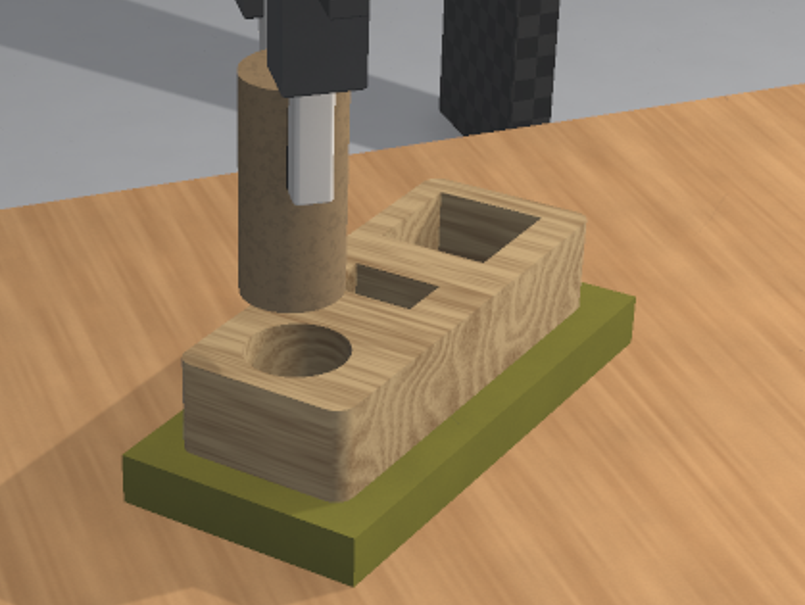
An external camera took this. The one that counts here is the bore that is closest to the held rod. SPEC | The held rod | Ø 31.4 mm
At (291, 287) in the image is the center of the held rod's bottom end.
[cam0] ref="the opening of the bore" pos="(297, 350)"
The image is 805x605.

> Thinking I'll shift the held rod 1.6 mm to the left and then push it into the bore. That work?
No. That move goes the wrong way. Move the held rod 1.6 mm to the right. Then slide it straight in.

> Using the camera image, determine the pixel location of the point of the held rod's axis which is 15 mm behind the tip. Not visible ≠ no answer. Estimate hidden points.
(292, 241)

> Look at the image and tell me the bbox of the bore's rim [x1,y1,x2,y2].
[242, 323, 351, 377]

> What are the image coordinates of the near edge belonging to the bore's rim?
(296, 377)

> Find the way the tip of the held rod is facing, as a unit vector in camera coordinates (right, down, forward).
[0.08, 0.80, 0.60]

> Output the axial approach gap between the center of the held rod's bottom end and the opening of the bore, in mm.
21.2

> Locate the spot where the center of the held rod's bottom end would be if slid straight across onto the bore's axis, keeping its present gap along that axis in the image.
(297, 286)

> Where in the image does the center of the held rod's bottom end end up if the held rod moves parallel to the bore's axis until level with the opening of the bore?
(291, 350)

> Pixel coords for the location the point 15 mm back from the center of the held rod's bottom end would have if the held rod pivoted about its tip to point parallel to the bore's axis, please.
(292, 241)
